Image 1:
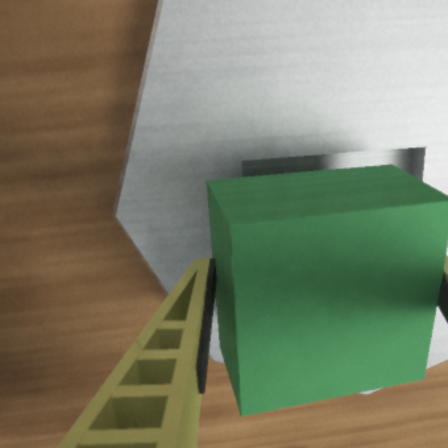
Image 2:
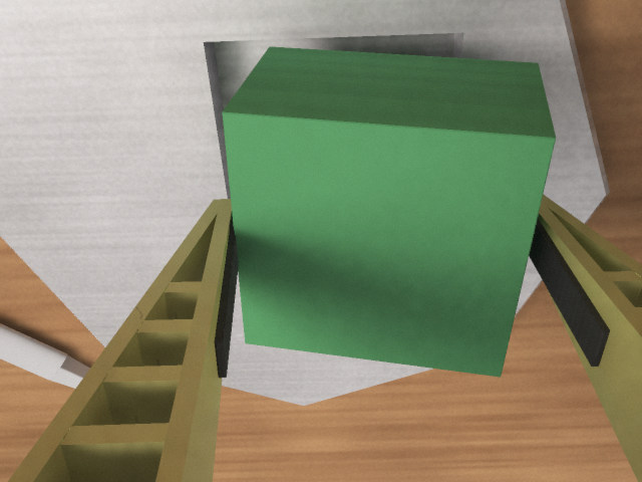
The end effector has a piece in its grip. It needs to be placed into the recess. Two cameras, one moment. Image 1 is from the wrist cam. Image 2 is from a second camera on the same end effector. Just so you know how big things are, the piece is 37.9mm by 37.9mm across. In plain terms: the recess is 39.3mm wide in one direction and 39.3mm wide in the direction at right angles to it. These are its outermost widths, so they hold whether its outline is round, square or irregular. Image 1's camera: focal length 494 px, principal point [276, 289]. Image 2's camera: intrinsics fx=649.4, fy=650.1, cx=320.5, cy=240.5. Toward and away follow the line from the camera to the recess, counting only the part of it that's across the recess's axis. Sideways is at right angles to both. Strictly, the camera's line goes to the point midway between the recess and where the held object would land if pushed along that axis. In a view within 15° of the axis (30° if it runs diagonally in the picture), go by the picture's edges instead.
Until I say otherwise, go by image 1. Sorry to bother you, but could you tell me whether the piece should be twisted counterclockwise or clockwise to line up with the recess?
Counterclockwise
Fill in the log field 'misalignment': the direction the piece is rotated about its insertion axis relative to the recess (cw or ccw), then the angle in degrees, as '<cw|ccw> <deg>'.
cw 2
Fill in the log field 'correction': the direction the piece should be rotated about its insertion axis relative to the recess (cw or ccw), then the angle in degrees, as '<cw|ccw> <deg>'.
ccw 2
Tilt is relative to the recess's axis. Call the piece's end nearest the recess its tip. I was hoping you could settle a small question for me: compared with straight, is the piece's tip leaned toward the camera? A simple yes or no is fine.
Yes
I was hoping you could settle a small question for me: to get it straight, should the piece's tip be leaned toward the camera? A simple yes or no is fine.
No
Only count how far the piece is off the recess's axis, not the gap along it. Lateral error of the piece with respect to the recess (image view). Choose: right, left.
Left
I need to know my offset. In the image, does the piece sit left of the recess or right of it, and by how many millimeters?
Left of it, 8.3 mm
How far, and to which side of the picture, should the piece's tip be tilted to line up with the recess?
8° to the right
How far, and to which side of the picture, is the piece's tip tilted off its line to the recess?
8° to the left
